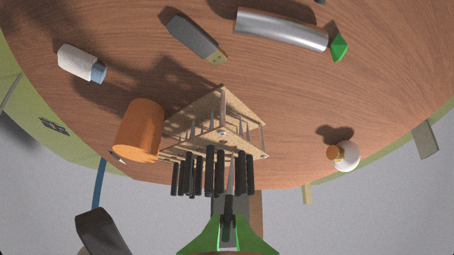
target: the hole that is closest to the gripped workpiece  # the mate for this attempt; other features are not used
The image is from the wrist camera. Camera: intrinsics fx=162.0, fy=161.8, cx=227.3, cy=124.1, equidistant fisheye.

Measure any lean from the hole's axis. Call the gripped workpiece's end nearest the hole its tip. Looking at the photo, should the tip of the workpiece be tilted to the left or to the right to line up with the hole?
To the left.
